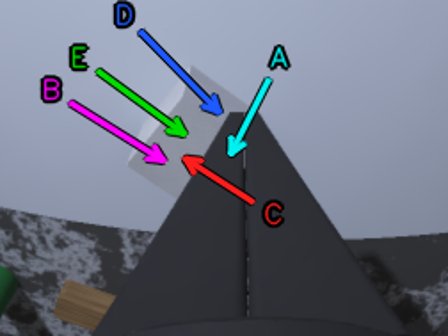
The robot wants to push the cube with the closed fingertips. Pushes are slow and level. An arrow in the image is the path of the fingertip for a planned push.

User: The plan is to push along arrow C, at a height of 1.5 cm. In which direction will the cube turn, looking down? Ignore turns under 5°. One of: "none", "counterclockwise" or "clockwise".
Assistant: clockwise

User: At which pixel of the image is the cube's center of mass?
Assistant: (197, 138)

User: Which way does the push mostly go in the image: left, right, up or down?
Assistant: left
